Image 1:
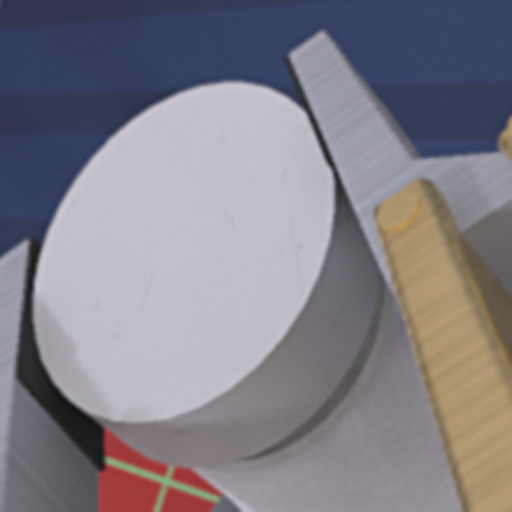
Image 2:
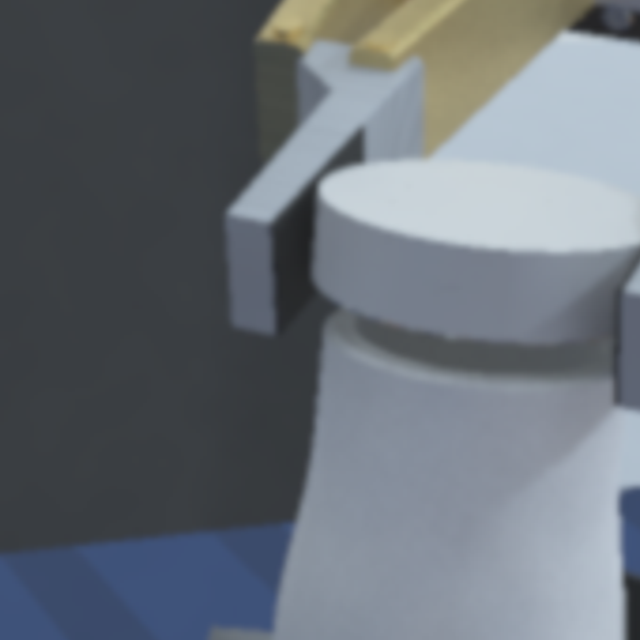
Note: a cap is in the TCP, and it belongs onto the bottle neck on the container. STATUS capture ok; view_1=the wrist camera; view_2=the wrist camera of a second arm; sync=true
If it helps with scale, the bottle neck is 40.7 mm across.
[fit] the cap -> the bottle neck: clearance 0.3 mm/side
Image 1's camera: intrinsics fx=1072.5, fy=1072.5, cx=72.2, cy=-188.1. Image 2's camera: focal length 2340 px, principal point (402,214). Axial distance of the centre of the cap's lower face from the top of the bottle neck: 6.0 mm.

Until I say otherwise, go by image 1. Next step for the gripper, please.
It's lined up and straight, so slide it straight on.
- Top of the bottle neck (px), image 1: (250,304)
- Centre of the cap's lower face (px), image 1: (224,281)
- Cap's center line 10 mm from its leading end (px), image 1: (182,241)
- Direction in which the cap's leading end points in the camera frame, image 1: [0.60, 0.69, 0.40]
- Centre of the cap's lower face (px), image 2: (484,289)
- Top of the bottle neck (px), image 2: (479,333)
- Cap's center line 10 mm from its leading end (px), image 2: (492,216)
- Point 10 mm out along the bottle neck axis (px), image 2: (486,260)
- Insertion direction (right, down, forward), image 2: [-0.09, 0.96, 0.25]
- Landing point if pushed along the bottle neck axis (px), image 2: (480,333)
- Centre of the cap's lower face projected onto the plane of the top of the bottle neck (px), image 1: (249,305)
